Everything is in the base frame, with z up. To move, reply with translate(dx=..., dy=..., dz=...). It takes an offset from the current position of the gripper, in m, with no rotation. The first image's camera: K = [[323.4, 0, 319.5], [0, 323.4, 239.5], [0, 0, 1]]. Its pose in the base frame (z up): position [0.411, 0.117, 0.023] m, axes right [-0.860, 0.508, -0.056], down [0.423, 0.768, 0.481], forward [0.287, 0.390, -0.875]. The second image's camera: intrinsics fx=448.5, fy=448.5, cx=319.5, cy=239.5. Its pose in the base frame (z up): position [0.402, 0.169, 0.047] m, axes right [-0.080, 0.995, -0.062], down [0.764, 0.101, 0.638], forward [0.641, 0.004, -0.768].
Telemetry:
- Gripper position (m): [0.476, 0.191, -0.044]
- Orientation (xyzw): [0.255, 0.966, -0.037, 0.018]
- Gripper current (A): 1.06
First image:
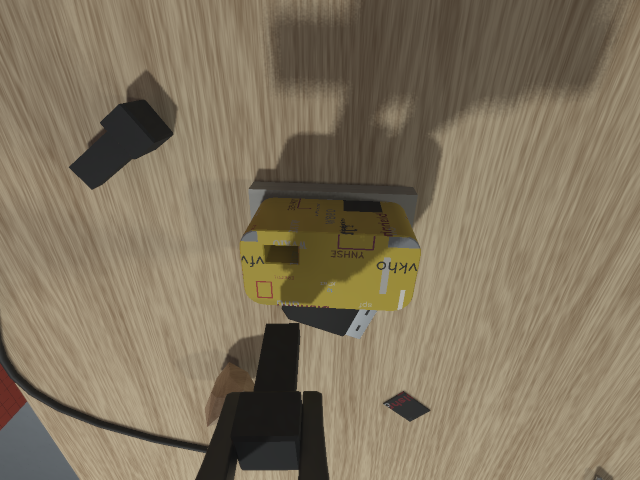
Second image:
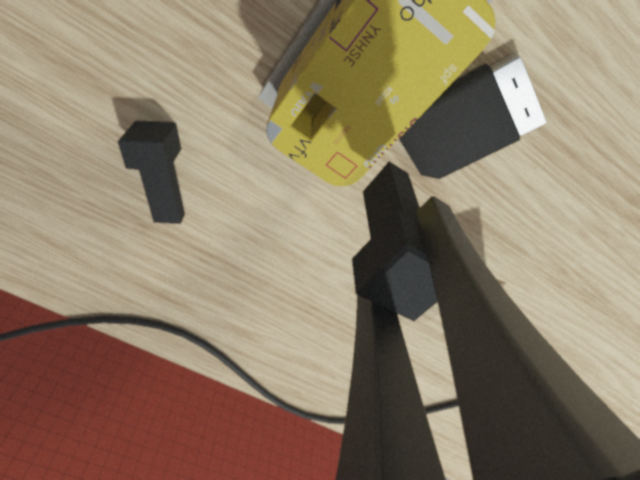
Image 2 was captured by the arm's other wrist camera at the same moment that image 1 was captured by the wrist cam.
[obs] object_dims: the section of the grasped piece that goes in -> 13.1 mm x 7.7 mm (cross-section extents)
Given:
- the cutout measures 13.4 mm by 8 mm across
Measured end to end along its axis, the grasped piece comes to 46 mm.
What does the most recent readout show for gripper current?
1.06 A

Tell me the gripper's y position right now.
0.191 m

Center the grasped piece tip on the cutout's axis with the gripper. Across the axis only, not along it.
translate(dx=-0.013, dy=-0.024, dz=0.000)
